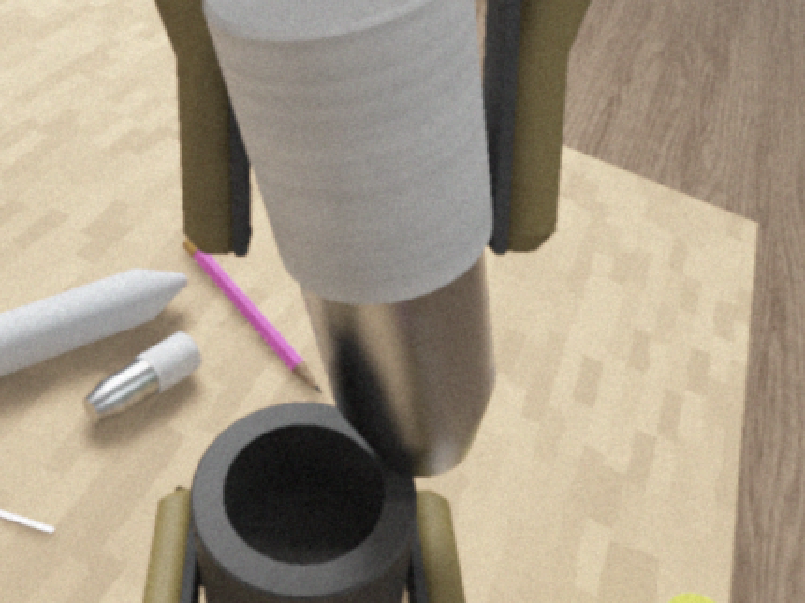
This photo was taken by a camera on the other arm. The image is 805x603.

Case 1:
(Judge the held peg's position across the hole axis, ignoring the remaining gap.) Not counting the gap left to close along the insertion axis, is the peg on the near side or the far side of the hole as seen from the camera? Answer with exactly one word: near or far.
far
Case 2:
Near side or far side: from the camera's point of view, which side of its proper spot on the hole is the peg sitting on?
Far side
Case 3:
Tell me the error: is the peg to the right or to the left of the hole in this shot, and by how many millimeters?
To the right, 13.8 millimeters
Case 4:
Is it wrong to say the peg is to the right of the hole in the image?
No
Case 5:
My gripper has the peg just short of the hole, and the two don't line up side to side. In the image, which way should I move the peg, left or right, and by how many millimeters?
Left, 13.8 mm
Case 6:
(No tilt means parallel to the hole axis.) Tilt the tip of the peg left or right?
Left
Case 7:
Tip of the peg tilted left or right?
Right
